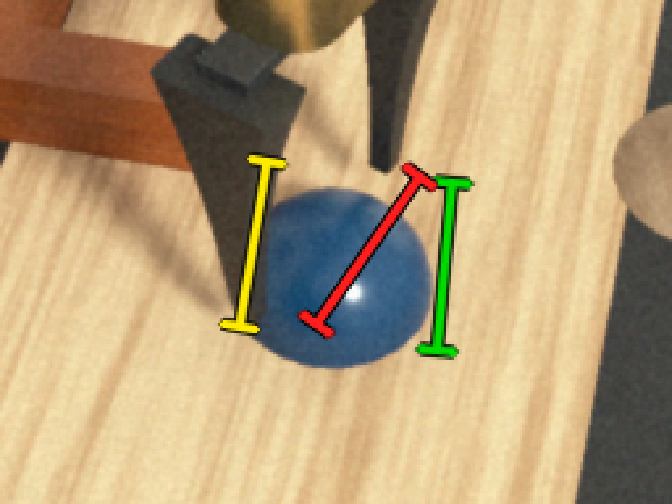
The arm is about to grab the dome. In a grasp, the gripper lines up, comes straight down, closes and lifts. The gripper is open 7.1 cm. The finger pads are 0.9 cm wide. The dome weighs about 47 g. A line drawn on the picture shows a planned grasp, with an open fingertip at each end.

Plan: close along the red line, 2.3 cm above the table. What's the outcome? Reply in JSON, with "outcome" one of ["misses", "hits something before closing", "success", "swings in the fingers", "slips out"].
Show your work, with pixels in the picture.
Open fingertips: [316, 324] and [419, 176]
Way in: clear.
The fingers overlap it by 1.0 cm from their tips.
They meet a corner or a slope.
That's too steep for friction to hold.
Answer: {"outcome": "slips out"}
